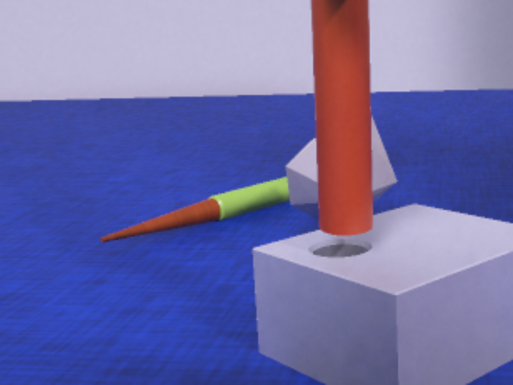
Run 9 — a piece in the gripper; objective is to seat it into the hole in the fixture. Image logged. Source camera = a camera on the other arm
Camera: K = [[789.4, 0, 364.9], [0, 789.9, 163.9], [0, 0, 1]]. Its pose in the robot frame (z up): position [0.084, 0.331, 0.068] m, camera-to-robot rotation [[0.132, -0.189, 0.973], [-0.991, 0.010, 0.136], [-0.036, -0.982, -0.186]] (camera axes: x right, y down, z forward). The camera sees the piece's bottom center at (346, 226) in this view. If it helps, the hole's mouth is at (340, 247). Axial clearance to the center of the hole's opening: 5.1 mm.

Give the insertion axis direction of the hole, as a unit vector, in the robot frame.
[0.00, 0.00, -1.00]
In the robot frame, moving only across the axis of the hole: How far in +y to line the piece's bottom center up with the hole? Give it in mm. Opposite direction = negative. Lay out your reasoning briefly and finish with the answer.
Move right ≈ -1.4 mm, along [0.17, -0.99, 0.00]
Move away from the camera ≈ 2.8 mm, along [0.99, 0.17, 0.00]
y: -1.4 × -0.99 + 2.8 × 0.17 = 1.9 mm
Answer: 1.9
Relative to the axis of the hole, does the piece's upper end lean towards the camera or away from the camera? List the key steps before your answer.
If it were straight, the piece would be seen about 75° from end-on
It's seen about 71° from end-on
Its upper end leans 75 - 71 = 4° towards the camera, so its bottom points away from the camera
Answer: Towards
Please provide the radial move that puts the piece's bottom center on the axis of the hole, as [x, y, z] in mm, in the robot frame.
[2.5, 1.8, 0.0]
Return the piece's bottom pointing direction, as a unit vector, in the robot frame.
[0.07, 0.02, -1.00]
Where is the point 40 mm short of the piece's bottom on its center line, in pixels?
(340, 19)
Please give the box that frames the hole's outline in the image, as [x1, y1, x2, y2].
[312, 240, 367, 256]
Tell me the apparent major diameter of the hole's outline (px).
55 px
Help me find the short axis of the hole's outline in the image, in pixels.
16 px
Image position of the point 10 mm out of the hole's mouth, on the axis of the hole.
(338, 199)
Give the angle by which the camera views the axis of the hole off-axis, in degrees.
73 degrees
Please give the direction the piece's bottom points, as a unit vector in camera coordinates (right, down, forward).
[0.02, 0.97, 0.26]
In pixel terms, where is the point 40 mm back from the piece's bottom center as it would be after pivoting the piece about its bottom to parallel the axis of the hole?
(337, 18)
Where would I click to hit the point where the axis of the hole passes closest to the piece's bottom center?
(339, 223)
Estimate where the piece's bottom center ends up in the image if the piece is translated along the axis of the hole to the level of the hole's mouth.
(347, 251)
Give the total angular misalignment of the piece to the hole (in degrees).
4 degrees
